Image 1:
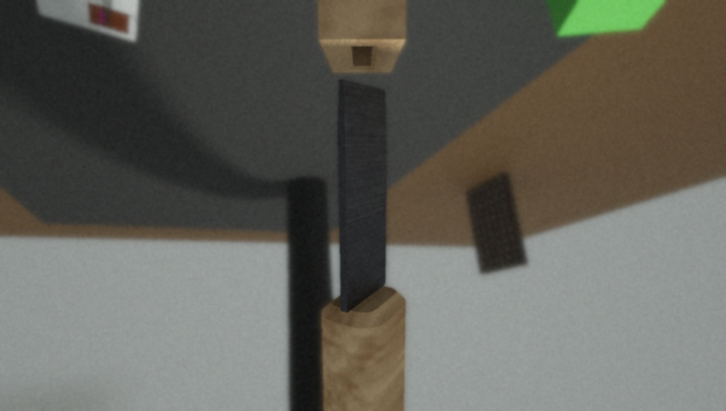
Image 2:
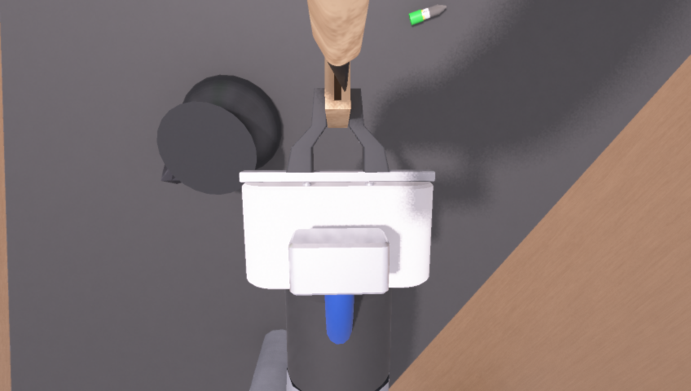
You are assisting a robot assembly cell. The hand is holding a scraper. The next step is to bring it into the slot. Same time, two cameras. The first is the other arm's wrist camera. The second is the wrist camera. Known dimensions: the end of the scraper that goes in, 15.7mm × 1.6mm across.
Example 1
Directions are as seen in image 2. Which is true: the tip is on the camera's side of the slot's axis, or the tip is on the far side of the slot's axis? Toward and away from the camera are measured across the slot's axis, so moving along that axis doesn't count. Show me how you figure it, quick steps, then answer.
Image 2: tip at (336, 77), slot at (337, 81)
Image 1: tip at (364, 85), slot at (362, 59)
Let g be the gap along the axis, d the offset away from image 2's camera, and s the offset to the right in image 2
s ≈ -0.4 mm
In image 2 it looks 1.9 mm out along the axis: 0.28 g + 0.96 d = 1.9
In image 1 it looks 4.3 mm out along the axis: 0.98 g + 0.2 d = 4.3
Solving: g = 4.2 mm, d = 0.7 mm
So: far side
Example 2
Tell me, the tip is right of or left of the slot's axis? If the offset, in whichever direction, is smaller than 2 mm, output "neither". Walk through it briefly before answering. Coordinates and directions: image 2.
Tip at (336, 77), slot at (337, 81)
Gap along the axis ≈ 4.3 mm
Pushed straight in, it lands at (336, 79)
Its miss has a component of 0.8 px left
Scale that way ≈ 2.09 px/mm
Offset = 0.8 / 2.09 = 0.4 mm
So: neither
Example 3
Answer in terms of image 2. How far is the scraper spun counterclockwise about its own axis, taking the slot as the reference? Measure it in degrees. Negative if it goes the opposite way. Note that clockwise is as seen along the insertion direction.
30
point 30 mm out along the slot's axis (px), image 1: (362, 225)
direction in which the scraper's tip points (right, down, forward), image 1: [0.00, -0.99, -0.17]
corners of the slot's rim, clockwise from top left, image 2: (333, 62), (341, 62), (341, 99), (334, 99)
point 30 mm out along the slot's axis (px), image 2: (337, 58)
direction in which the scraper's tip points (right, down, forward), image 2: [-0.02, -0.02, 1.00]
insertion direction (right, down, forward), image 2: [-0.02, -0.02, 1.00]
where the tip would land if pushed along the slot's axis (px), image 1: (364, 60)
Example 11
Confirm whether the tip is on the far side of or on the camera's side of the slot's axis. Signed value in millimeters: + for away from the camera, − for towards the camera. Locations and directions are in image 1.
0.7
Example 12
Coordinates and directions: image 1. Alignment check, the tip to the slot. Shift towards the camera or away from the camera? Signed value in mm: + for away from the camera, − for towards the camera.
-0.7
